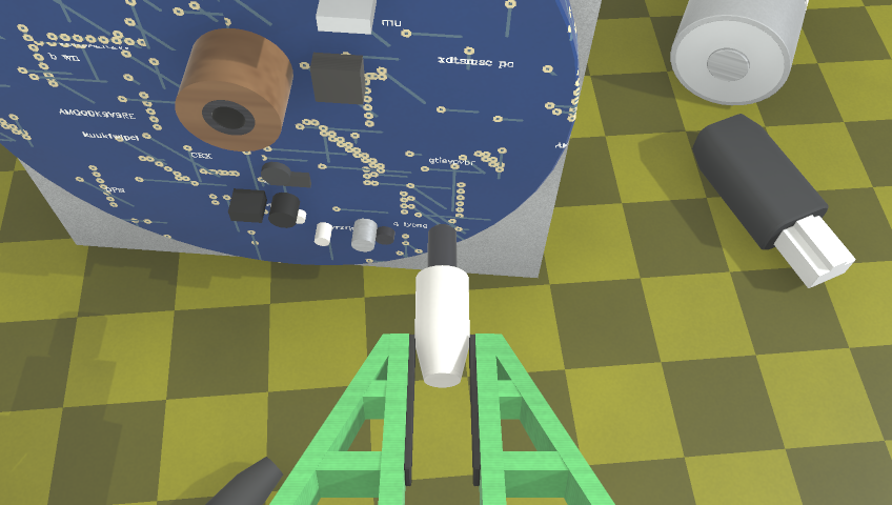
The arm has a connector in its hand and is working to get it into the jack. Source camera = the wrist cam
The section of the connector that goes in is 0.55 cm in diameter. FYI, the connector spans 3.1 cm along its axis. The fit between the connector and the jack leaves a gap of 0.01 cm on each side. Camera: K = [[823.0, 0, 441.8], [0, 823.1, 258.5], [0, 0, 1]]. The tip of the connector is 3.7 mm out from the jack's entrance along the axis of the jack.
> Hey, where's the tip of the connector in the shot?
[442, 229]
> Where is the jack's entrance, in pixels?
[228, 117]
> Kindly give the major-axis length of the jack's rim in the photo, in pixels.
35 px
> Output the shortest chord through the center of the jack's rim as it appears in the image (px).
21 px
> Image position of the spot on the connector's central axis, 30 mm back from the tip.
[442, 373]
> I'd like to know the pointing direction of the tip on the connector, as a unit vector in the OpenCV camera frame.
[0.00, -0.85, 0.52]
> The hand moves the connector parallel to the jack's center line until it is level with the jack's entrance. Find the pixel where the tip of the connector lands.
[443, 213]
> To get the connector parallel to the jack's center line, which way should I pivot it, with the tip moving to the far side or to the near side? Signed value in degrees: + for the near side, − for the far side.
1
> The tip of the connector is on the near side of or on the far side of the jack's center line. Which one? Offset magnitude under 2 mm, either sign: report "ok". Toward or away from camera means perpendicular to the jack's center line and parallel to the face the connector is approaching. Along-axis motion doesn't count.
Far side
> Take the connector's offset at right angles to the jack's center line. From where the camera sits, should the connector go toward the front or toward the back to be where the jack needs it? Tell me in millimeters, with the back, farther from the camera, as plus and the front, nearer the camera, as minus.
-16.8 mm
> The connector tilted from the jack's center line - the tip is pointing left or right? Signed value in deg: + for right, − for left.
-4
